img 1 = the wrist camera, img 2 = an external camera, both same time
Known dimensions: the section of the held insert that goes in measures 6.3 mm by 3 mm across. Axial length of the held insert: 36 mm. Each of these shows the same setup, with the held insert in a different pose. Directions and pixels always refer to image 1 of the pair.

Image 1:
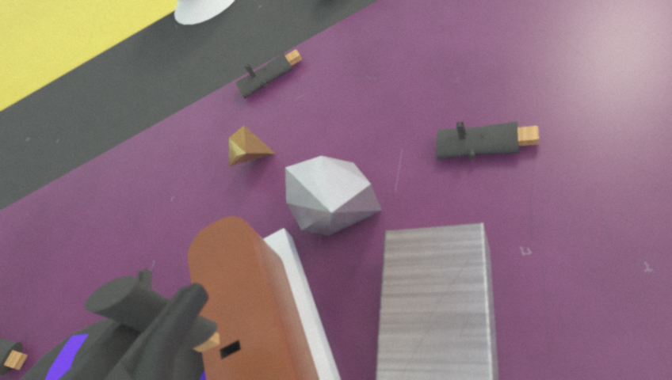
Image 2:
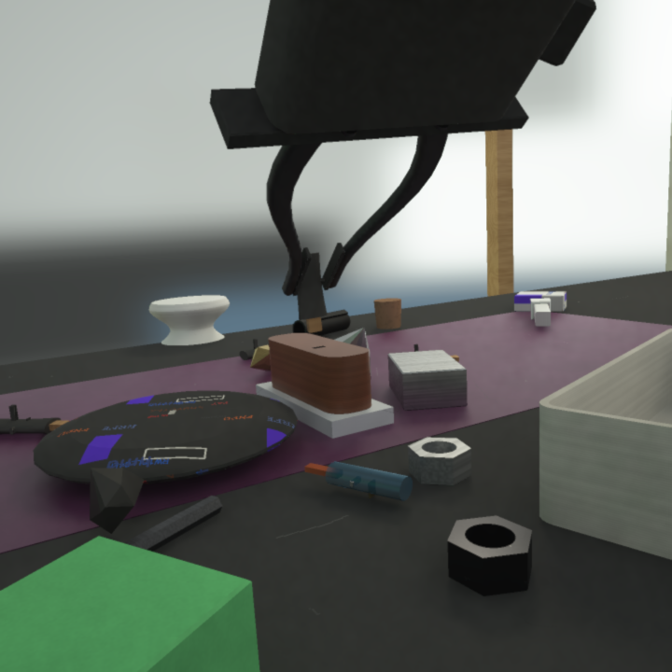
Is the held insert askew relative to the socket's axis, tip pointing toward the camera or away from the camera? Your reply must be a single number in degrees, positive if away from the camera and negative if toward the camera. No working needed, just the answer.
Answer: -3

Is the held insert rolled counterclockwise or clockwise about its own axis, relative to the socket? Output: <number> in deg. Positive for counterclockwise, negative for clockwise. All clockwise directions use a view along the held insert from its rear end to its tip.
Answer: -8
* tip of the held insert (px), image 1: (210, 343)
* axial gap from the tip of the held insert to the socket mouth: 7.9 mm

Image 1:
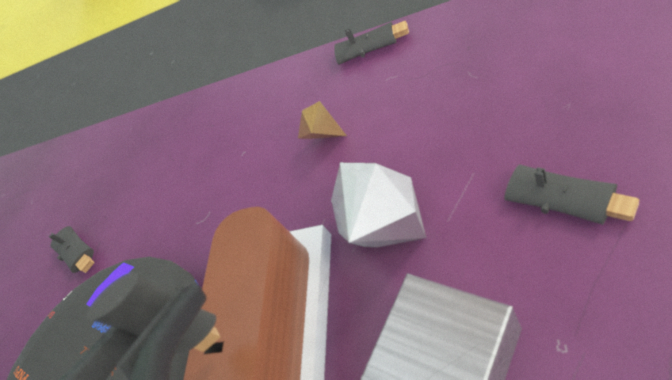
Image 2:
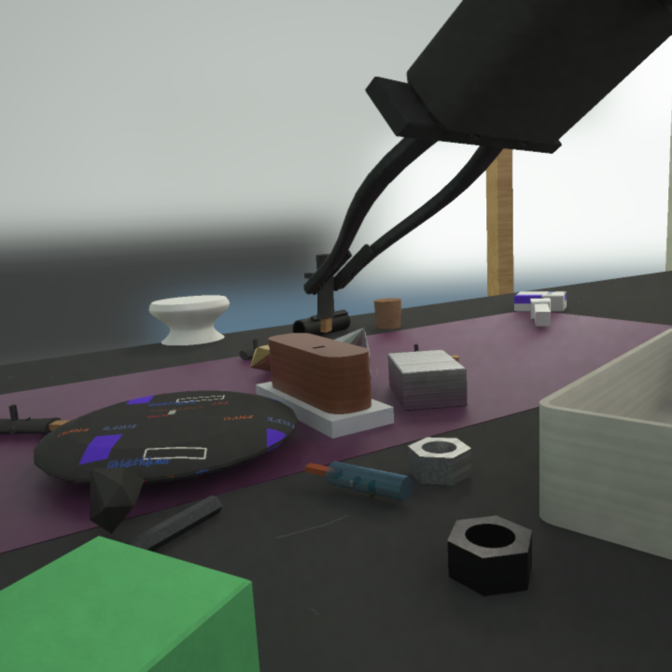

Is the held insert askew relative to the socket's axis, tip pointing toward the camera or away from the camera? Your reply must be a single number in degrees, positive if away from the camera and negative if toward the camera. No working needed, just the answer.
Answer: 2

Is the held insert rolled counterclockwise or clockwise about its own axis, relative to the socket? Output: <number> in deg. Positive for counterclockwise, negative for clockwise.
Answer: 36
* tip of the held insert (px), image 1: (210, 340)
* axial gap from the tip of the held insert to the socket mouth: 7.1 mm

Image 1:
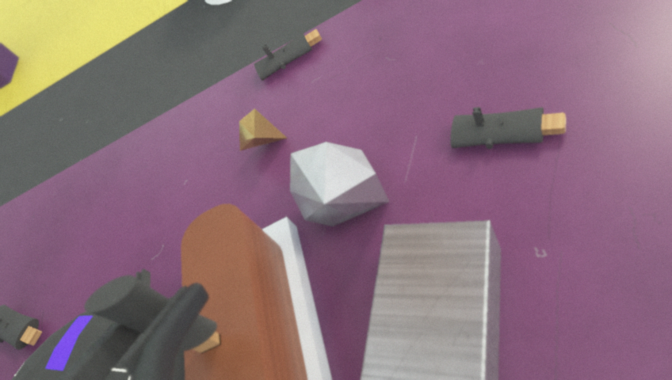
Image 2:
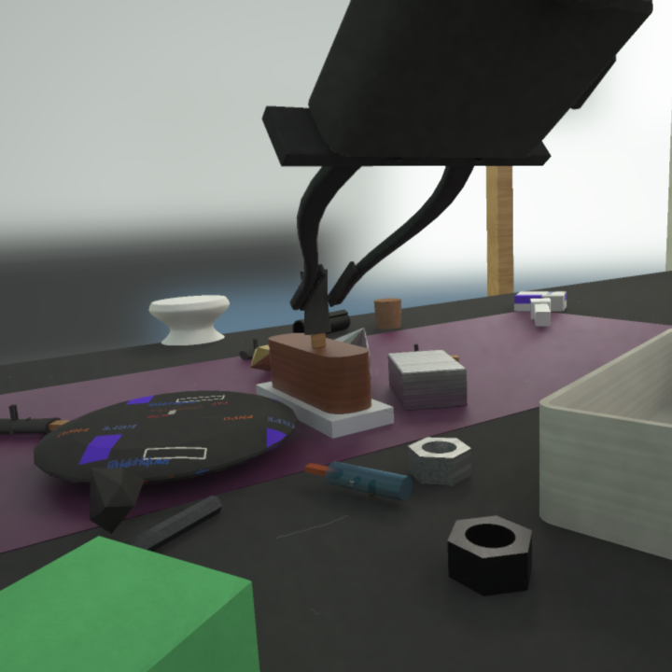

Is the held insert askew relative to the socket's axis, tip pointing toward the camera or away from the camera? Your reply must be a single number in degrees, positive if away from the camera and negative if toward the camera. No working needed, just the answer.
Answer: 0

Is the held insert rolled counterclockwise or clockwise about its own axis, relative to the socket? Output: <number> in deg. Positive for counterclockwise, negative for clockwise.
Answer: 0
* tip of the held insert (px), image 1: (210, 343)
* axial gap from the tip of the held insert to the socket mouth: 0.1 mm

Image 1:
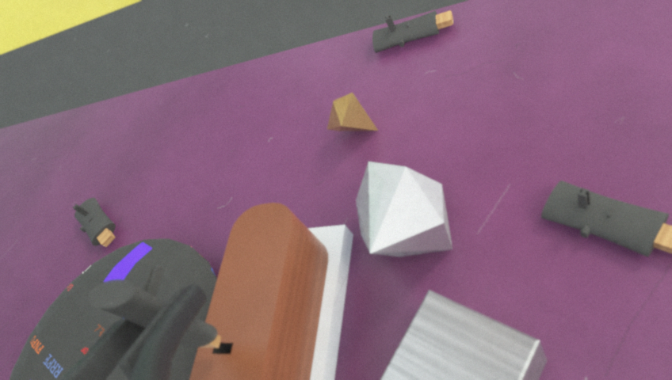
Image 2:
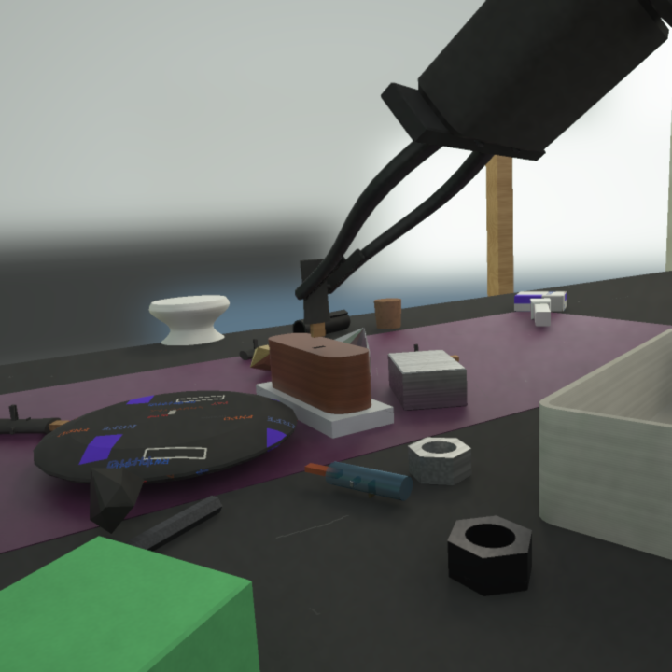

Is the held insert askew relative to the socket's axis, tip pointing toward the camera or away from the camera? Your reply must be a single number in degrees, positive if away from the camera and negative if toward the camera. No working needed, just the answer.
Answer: 0

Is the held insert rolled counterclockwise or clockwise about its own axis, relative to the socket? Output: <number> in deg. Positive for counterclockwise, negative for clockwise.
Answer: 0
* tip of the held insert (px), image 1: (211, 342)
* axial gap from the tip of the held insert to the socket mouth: 5.1 mm
